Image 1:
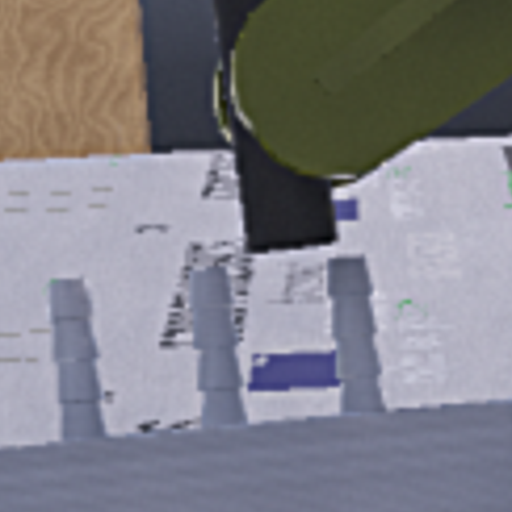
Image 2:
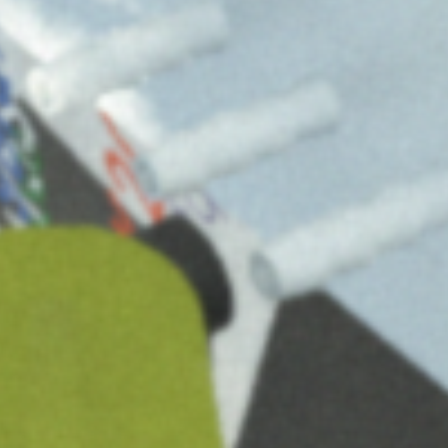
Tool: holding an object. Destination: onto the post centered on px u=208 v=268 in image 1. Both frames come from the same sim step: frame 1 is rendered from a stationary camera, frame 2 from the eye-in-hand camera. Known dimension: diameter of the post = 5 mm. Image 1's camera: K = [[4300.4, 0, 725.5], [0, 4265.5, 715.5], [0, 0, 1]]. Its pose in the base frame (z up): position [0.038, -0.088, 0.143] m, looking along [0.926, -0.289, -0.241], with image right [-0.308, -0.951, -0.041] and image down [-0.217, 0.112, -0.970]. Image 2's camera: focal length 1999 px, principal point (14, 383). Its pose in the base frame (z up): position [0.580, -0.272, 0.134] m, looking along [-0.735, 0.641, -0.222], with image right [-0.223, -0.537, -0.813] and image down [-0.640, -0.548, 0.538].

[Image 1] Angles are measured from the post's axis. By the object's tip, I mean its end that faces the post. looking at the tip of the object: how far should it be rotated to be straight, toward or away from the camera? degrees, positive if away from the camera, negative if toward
-6°

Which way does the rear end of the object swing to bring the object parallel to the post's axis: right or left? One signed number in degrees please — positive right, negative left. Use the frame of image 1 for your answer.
+2

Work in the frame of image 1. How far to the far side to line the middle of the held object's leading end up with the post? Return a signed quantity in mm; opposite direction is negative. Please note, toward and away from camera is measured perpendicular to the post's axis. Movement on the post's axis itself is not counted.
+1.1
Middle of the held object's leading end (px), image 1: (293, 248)
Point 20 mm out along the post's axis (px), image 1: (187, 76)
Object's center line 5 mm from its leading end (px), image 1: (286, 200)
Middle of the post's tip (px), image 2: (147, 178)
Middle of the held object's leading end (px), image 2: (201, 269)
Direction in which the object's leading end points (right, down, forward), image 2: [0.86, -0.43, 0.27]
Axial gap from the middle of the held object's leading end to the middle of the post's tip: 1.1 mm
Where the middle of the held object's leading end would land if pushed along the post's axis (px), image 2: (213, 264)
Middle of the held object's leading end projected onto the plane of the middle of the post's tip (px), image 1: (294, 259)

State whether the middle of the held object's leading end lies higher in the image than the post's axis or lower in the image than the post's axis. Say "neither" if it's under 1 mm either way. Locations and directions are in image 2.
Lower
